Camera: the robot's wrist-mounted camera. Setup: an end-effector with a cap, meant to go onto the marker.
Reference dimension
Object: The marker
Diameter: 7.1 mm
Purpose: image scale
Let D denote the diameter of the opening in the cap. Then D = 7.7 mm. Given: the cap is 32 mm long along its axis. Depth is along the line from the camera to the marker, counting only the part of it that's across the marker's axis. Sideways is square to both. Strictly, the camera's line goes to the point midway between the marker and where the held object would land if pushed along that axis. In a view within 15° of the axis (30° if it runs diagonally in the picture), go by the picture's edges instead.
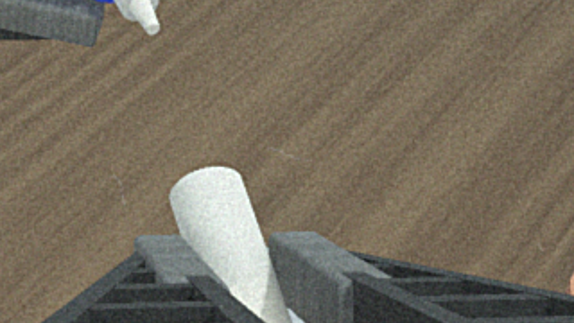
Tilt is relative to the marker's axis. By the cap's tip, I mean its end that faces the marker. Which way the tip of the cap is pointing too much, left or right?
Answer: It points too much to the right.
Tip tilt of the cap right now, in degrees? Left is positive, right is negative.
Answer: -8°
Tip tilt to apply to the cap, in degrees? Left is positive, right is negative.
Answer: +8°
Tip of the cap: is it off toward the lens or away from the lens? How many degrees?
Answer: Toward the lens, 8°
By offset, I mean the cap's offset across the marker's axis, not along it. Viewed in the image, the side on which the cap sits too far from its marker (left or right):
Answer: Left
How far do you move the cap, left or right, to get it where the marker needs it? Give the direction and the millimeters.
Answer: 4 mm right
